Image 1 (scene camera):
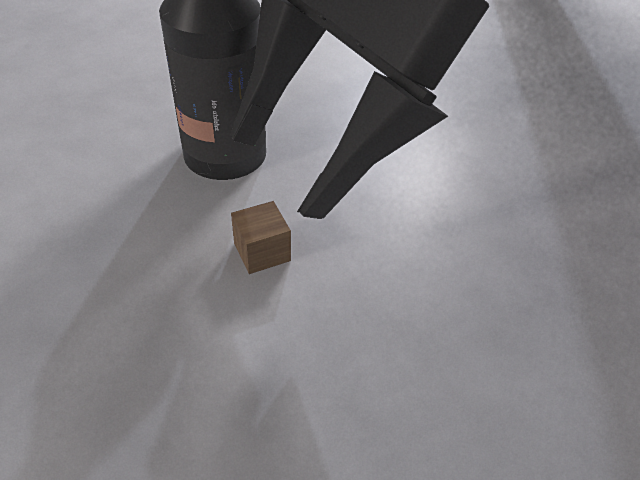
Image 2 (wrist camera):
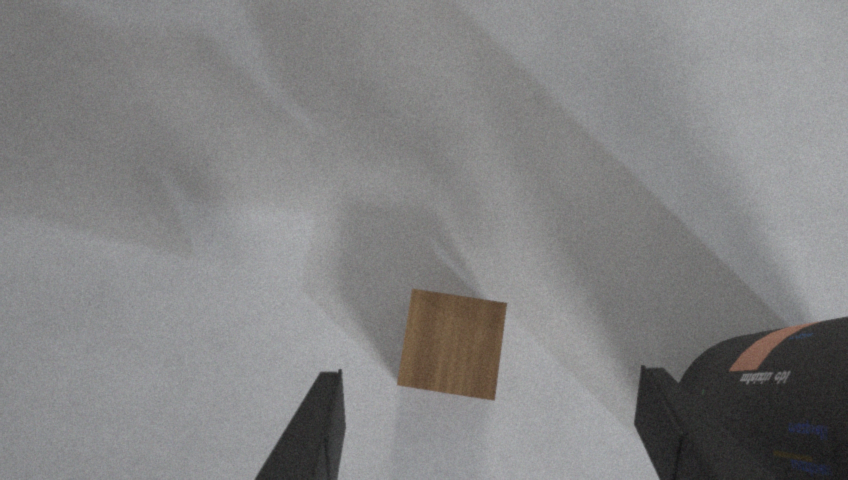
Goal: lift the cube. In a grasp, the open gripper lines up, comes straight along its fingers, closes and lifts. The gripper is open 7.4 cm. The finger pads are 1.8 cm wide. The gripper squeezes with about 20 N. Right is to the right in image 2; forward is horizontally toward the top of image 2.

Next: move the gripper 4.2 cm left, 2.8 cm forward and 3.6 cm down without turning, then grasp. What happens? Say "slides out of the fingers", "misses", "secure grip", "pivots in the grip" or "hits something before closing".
hits something before closing
